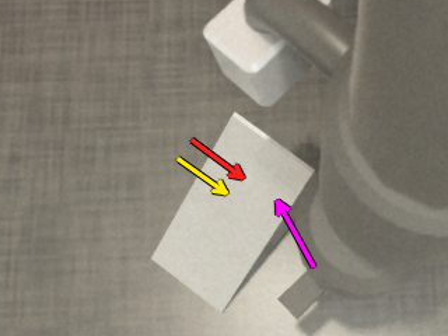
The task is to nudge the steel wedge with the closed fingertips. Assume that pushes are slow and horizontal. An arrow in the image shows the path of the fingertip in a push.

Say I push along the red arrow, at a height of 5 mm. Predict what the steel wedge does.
It slides, and turns clockwise by about 20° (seen from above).
